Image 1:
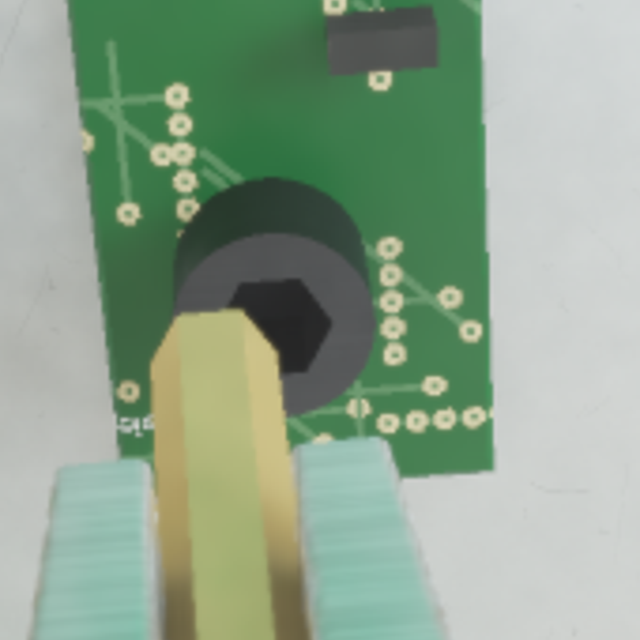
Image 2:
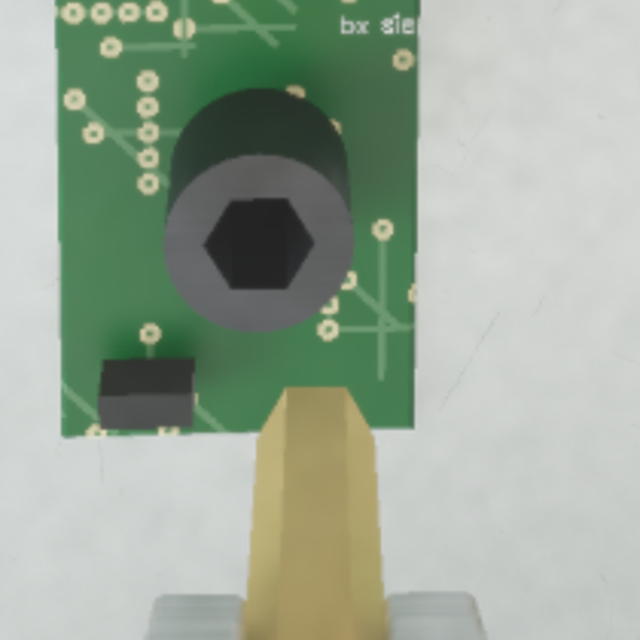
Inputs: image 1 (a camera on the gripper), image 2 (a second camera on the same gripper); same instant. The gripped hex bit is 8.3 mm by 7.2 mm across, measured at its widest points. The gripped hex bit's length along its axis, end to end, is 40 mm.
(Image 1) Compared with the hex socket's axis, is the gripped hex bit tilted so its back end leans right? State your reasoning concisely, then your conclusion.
Tip at (213, 354)
20 mm back along its center line: (228, 539)
If it were straight, that would be at (213, 500)
The difference has a component of 13.3 px right
At about 16.89 px/mm, that's 13.3 / 16.89 = 0.8 mm
Its back end leans asin(0.8 / 20) = 2° that way, so its tip points left
Answer: yes
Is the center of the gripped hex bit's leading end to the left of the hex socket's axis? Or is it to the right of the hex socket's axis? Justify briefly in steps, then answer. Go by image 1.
Tip at (213, 354), hex socket at (273, 328)
Gap along the axis ≈ 15.2 mm
Pushed straight in, it lands at (212, 263)
Its miss has a component of 58.7 px left
Scale that way ≈ 13.76 px/mm
Offset = 58.7 / 13.76 = 4.3 mm
Answer: left
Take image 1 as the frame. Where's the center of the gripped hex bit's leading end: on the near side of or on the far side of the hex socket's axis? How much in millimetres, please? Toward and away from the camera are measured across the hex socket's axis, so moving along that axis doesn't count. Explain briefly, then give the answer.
Image 1: tip at (213, 354), hex socket at (273, 328)
Image 2: tip at (316, 434), hex socket at (259, 244)
Let g be the gap along the axis, d the offset away from image 1's camera, and s the offset to the right in image 1
s ≈ -4.3 mm
In image 1 it looks 1.5 mm out along the axis: 0.42 g + 0.91 d + 0.03 s = 1.5
In image 2 it looks 12.5 mm out along the axis: 0.51 g - 0.86 d - 0.04 s = 12.5
Solving: g = 15.3 mm, d = -5.3 mm
Answer: 5.3 mm to the near side
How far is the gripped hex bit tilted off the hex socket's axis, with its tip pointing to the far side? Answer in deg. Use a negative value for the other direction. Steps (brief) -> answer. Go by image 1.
If it were straight, the gripped hex bit would be seen about 26° from end-on
It's seen about 34° from end-on
Its back end leans 34 - 26 = 8° to the far side, so its tip points to the near side
Answer: -8
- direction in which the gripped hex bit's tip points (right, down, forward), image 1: [-0.02, -0.59, 0.81]
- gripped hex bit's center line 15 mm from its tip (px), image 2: (315, 559)
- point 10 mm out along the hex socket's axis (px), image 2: (259, 320)
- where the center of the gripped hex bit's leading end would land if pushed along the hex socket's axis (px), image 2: (310, 308)
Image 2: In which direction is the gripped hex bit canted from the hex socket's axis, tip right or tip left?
right
